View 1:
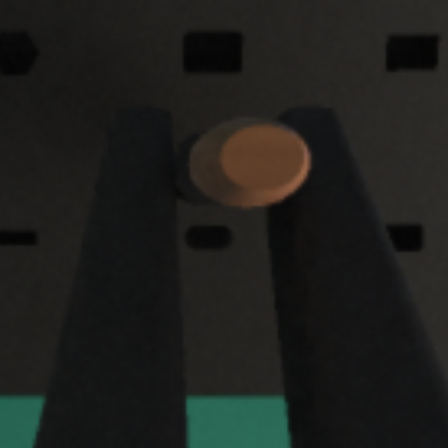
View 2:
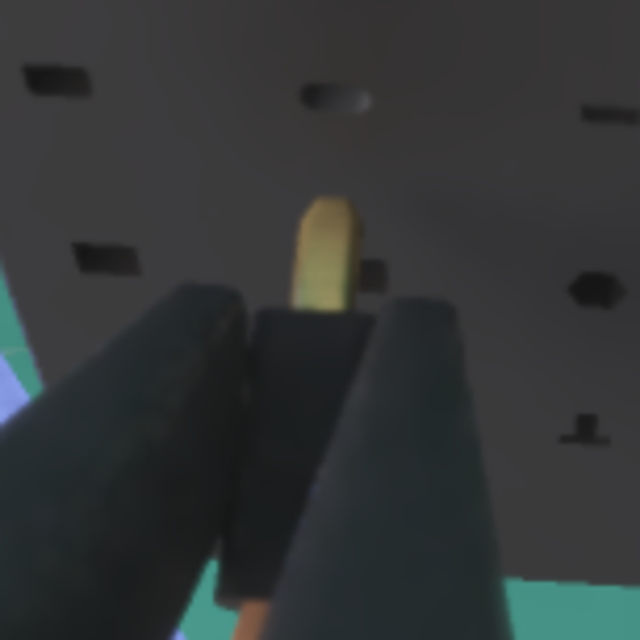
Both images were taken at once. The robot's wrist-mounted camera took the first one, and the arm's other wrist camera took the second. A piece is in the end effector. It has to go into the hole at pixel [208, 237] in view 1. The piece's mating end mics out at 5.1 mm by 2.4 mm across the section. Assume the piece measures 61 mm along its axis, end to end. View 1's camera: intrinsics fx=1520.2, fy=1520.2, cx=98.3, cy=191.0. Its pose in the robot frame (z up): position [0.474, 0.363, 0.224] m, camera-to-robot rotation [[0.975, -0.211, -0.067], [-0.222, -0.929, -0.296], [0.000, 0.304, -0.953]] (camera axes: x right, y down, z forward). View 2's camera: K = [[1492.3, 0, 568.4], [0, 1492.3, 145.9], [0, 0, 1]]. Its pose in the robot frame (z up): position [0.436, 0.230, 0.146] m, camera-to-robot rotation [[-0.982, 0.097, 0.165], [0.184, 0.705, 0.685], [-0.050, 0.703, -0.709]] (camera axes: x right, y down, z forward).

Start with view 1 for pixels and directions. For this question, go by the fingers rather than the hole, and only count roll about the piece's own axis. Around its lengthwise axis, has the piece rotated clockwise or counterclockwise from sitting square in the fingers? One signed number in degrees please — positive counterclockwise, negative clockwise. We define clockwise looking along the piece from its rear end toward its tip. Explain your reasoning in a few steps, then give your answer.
Across its tip, its midline runs from (212, 180) to (212, 167)
Square in the fingers, that would run from (212, 180) to (212, 167)
So it's rolled about 0°
Answer: 0

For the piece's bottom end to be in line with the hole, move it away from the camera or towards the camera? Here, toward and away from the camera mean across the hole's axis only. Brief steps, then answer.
View 1: tip at (212, 174), hole at (208, 237)
View 2: tip at (335, 202), hole at (333, 98)
Let g be the gap along the axis, d the offset away from view 1's camera, and s the offset to the right in view 1
s ≈ 1.9 mm
In view 1 it looks -6.7 mm out along the axis: 0.34 g + 0.94 d - 0.02 s = -6.7
In view 2 it looks 8.2 mm out along the axis: 0.7 g - 0.64 d + 0.32 s = 8.2
Solving: g = 3.3 mm, d = -8.3 mm
Answer: Away

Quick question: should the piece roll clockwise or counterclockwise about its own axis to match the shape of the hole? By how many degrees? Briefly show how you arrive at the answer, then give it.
Across its tip, its midline runs from (212, 180) to (212, 167)
Matched to the hole, that would run from (212, 180) to (212, 167)
So it's rolled about 0°
Answer: 0 degrees

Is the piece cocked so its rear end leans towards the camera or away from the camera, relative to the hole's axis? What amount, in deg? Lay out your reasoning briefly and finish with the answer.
Tip at (212, 174)
50 mm back along its center line: (249, 162)
If it were straight, that would be at (257, 360)
The difference has a component of 183.8 px towards the camera
At about 12.0 px/mm, that's 183.8 / 12.0 = 15.3 mm
Its rear end leans asin(15.3 / 50) = 18° that way, so its tip points away from the camera
Answer: Towards, 18 degrees
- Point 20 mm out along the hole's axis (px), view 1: (222, 303)
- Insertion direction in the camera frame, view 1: [0.00, -0.30, 0.95]
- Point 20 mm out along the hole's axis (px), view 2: (287, 295)
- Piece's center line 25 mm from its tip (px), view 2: (297, 510)
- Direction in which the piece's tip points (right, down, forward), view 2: [0.04, -0.89, 0.46]
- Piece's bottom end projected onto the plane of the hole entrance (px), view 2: (341, 173)
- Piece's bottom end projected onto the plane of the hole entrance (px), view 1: (210, 165)
